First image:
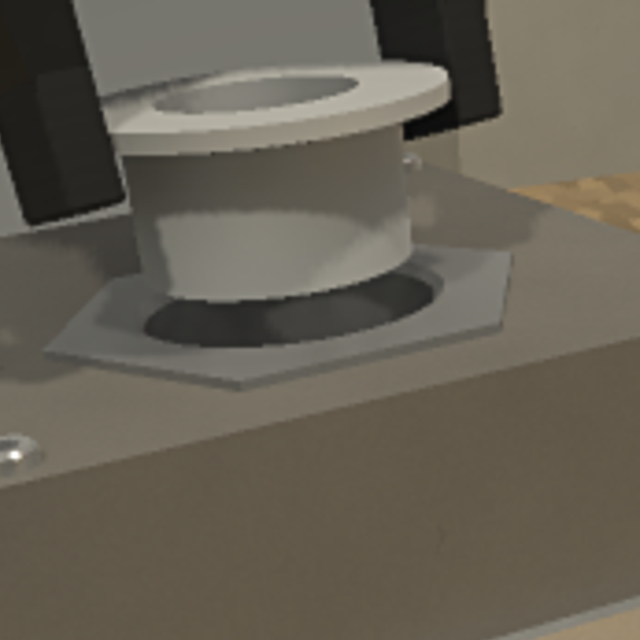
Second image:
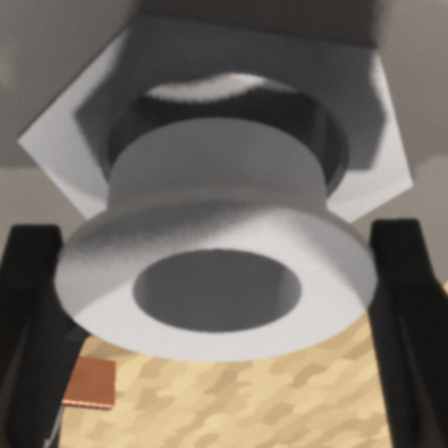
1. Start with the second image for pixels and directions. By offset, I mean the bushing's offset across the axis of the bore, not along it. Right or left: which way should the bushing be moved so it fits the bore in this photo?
right
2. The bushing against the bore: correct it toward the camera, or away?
toward the camera
